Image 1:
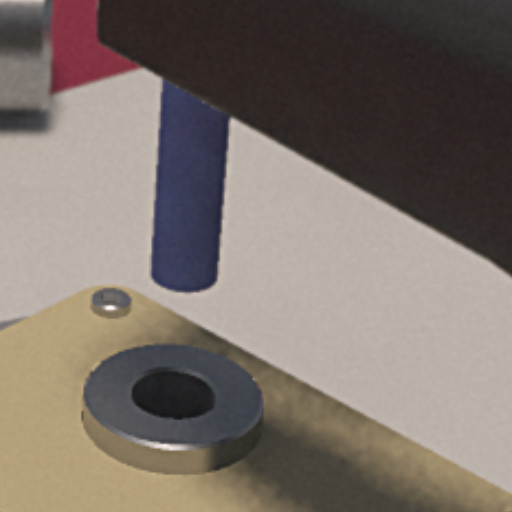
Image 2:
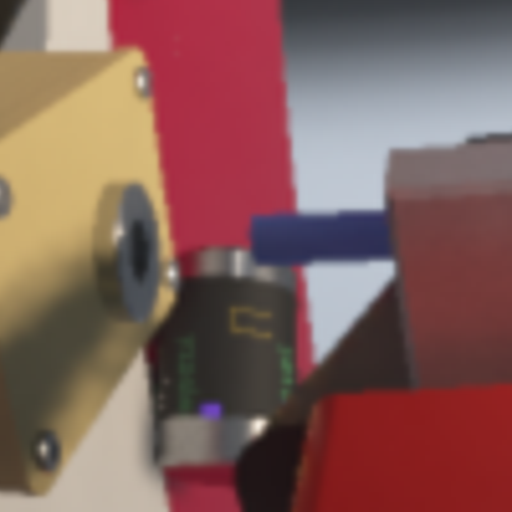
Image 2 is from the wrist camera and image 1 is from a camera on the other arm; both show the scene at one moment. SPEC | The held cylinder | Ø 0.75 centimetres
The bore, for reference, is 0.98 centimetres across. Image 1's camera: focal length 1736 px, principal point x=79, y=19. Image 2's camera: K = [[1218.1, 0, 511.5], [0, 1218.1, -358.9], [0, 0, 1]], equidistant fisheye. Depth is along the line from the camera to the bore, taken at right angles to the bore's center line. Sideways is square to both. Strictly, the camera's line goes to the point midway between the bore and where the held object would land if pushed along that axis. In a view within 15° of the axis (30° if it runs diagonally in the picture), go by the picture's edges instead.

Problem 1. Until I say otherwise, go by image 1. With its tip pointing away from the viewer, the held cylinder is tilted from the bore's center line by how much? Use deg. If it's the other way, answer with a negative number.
0.0

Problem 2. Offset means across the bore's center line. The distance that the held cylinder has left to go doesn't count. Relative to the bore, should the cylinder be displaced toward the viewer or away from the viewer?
Away from the viewer

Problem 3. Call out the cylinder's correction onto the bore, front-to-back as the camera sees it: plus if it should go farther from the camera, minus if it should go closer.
+3.4 mm
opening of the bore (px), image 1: x=173, y=392
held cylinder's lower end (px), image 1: x=183, y=275
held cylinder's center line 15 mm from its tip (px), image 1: x=192, y=153
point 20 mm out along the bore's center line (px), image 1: x=184, y=242
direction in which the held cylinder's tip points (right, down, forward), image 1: [-0.04, 0.92, 0.38]
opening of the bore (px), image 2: x=141, y=251
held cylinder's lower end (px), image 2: x=255, y=240
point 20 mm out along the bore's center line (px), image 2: x=276, y=250
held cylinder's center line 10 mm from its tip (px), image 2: x=325, y=238
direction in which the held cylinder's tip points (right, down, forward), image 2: [-1.00, 0.09, -0.03]
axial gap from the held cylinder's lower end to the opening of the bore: 1.78 cm
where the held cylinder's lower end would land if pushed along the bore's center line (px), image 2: x=134, y=241
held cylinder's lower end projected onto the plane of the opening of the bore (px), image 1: x=174, y=409

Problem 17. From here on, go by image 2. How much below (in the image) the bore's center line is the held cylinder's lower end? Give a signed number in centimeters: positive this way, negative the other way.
-0.15

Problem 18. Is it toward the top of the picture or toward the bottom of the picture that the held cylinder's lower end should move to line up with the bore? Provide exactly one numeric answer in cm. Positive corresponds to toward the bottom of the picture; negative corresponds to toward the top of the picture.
0.15
